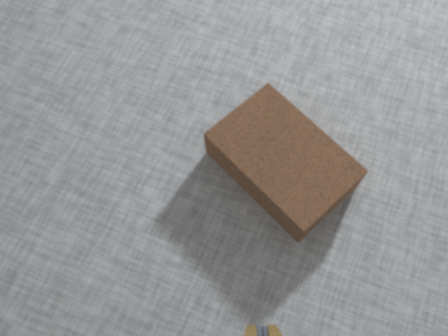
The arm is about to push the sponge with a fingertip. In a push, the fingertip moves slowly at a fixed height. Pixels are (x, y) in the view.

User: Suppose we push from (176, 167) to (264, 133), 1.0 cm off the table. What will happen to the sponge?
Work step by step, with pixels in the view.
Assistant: In the view, it goes mostly right.
The center of mass is at (282, 161).
The push's line passes above the center of mass.
Pushing right, above the center of mass, turns it clockwise.
Answer: It slides, and turns clockwise by about 35° (seen from above).
